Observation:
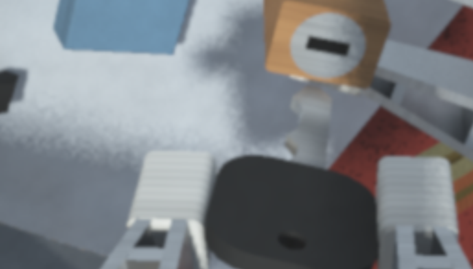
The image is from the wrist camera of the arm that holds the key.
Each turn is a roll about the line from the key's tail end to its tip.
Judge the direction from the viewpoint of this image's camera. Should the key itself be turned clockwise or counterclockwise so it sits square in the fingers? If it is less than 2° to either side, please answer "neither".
counterclockwise
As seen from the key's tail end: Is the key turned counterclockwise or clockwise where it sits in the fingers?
clockwise
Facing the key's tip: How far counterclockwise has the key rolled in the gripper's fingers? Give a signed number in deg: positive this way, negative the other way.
13
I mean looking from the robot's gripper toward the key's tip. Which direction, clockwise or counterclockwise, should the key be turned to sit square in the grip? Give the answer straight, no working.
counterclockwise
